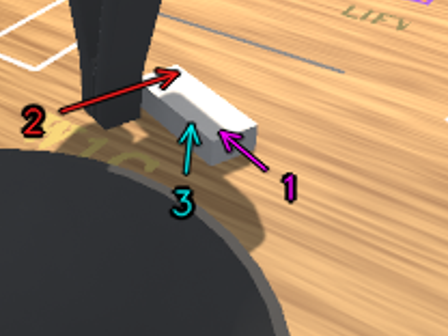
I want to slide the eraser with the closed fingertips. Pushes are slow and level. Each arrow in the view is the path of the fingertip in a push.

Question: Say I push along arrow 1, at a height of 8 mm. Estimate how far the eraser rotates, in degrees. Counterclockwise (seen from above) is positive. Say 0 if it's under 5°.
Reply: 0
